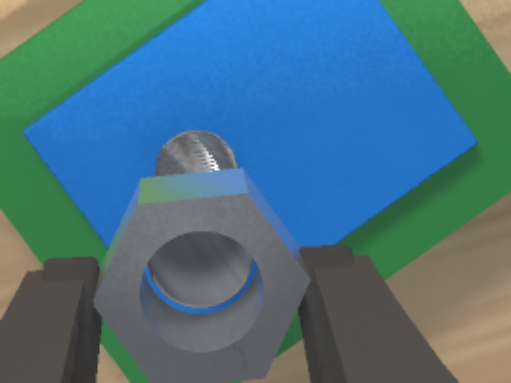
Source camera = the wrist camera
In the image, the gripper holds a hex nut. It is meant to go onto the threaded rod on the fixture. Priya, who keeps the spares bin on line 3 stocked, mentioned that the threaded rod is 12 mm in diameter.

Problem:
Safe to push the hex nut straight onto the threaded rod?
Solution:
Yes. It's lined up and straight, so push it straight on.
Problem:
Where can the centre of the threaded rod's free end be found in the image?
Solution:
(200, 257)
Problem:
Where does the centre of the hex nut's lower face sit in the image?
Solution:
(200, 258)
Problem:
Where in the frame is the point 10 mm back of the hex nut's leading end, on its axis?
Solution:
(201, 291)
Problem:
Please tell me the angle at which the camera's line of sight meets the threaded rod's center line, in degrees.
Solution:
19°
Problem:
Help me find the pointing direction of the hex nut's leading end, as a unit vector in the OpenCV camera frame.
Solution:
[-0.04, -0.07, 1.00]
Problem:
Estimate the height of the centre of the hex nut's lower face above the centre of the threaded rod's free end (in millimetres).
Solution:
0.2 mm
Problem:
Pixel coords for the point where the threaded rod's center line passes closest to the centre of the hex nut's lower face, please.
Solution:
(200, 258)
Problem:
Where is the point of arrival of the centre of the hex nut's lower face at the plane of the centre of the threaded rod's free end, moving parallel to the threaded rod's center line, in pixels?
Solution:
(200, 257)
